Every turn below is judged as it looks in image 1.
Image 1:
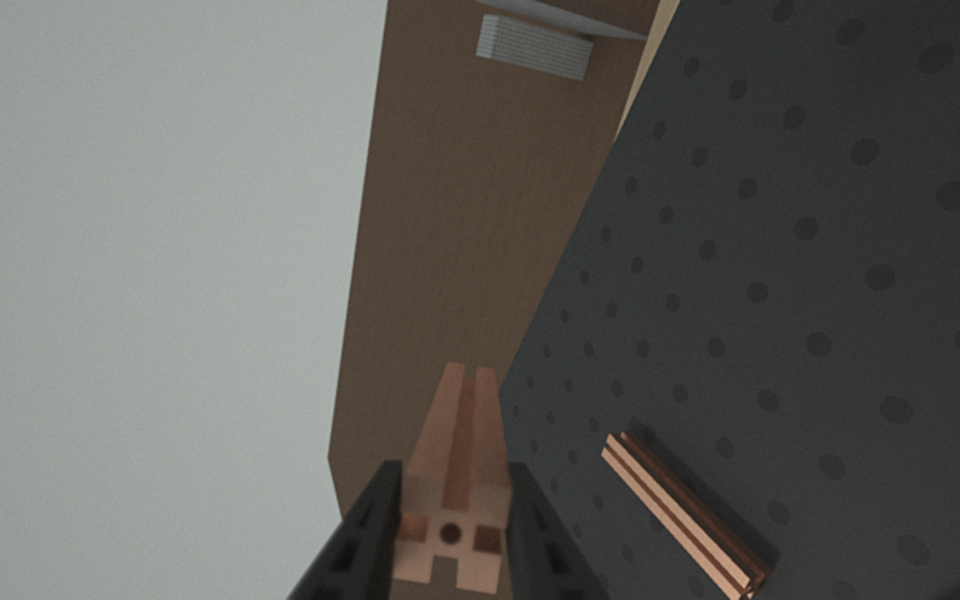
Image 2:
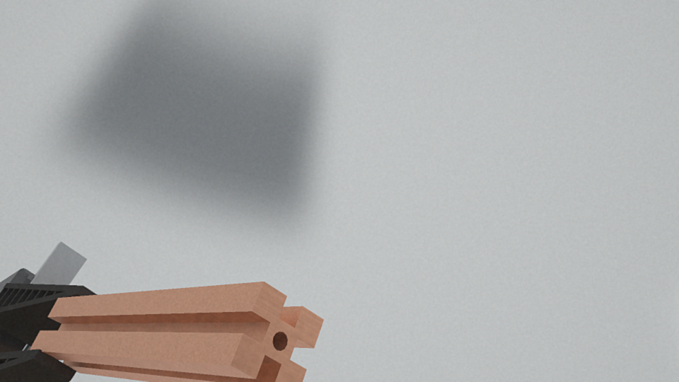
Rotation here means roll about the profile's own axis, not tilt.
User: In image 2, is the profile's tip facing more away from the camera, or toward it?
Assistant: Toward
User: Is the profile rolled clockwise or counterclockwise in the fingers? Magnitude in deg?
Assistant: Clockwise, 7°
